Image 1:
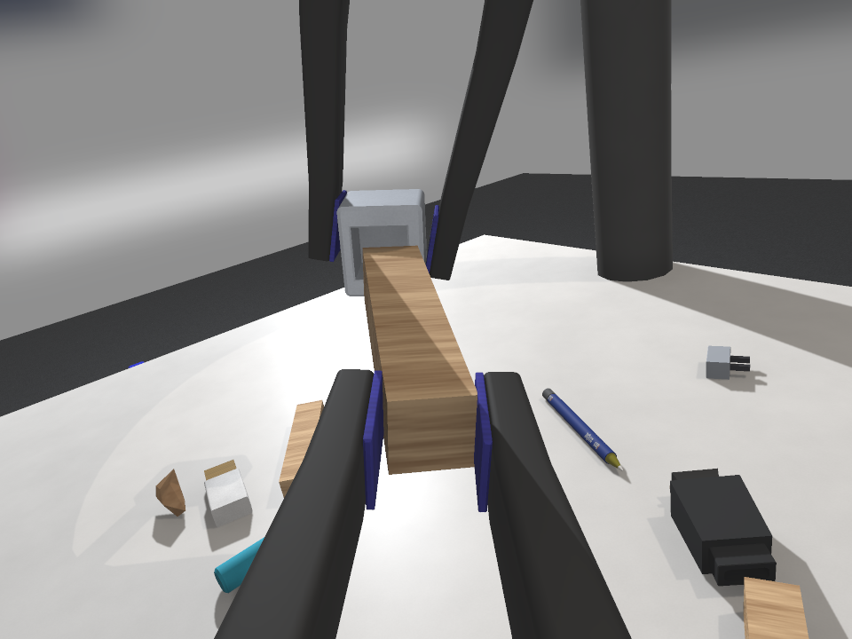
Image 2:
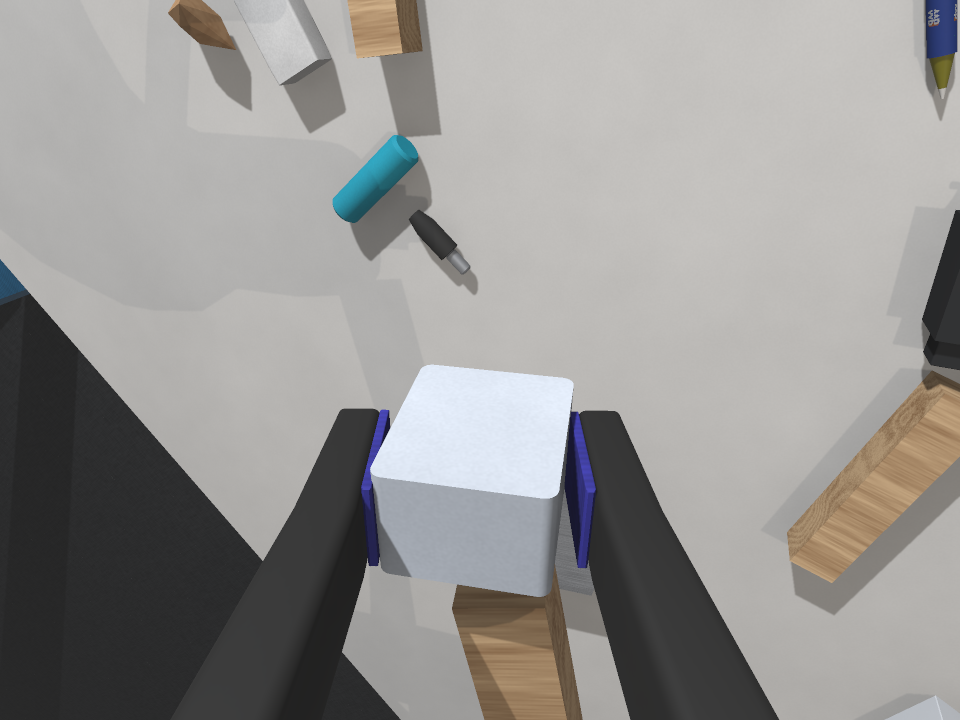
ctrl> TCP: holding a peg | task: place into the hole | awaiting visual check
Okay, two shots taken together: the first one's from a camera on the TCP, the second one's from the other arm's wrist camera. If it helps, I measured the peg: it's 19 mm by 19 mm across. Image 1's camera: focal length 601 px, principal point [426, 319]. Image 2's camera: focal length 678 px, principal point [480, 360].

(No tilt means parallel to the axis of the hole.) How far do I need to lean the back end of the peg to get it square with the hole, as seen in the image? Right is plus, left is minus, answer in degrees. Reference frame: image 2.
-10.4°
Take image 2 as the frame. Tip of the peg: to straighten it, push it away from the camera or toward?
Toward
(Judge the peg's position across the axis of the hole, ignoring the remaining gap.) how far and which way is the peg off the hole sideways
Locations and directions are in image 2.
5.2 mm right
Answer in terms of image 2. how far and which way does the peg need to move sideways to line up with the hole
5.2 mm left
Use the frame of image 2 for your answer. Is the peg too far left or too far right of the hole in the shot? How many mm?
Right, 5.2 mm
